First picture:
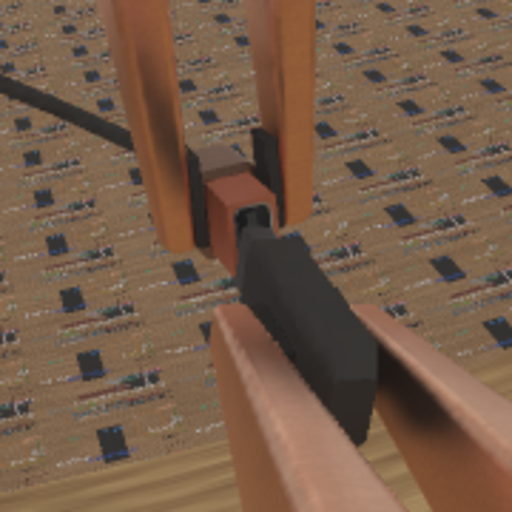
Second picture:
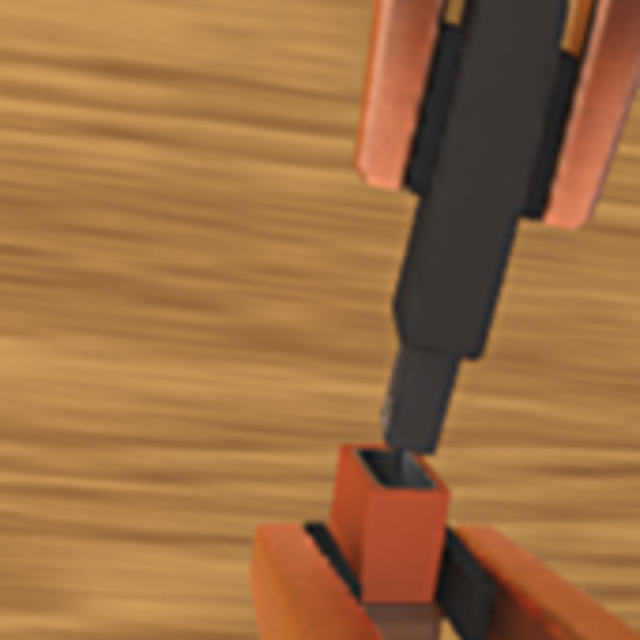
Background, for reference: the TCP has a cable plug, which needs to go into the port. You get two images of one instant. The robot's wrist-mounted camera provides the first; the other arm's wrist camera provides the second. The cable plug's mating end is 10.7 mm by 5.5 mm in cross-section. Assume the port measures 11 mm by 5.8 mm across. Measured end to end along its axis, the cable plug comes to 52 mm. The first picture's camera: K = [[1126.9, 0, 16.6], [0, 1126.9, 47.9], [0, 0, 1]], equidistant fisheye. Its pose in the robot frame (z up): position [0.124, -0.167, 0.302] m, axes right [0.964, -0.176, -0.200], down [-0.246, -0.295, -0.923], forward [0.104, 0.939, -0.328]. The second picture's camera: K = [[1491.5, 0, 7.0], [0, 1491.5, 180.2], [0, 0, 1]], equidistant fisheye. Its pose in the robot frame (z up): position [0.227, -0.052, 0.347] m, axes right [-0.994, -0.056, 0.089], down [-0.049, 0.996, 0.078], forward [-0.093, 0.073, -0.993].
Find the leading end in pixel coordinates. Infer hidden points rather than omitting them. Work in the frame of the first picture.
[253, 257]
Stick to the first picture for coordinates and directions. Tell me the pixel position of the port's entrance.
[255, 237]
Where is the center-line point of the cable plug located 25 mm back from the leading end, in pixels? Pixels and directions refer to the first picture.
[293, 320]
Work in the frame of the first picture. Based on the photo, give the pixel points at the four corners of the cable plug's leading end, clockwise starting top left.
[240, 225], [274, 226], [266, 288], [233, 287]
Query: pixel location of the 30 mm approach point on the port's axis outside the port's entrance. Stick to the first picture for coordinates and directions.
[328, 311]
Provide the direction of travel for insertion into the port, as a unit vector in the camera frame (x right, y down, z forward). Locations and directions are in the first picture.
[-0.15, -0.19, 0.97]
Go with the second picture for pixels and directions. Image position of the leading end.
[406, 435]
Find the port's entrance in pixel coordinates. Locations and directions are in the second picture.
[394, 468]
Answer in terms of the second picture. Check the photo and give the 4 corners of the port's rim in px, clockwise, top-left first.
[353, 448], [405, 449], [436, 488], [381, 488]
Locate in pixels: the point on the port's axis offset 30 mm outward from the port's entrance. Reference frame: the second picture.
[432, 180]
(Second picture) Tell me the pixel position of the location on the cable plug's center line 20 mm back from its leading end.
[456, 251]
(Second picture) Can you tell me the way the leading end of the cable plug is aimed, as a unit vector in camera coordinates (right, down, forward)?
[-0.19, 0.96, 0.20]
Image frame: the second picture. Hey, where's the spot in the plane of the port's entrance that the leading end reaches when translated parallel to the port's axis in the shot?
[402, 461]
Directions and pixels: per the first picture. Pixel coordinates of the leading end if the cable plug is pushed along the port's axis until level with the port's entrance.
[247, 251]
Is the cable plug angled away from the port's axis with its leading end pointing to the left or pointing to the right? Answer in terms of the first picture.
Right
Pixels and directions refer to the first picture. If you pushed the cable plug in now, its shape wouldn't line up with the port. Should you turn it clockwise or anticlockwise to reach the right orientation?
Turn it anticlockwise.
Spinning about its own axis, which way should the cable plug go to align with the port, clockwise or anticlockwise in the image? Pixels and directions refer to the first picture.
It should go anticlockwise.
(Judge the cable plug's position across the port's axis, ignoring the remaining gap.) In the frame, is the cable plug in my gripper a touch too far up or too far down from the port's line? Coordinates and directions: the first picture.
down
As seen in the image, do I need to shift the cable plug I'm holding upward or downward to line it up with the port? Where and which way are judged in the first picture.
upward
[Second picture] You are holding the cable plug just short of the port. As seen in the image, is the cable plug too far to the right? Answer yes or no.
Yes
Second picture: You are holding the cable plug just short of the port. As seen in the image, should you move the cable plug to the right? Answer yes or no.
No
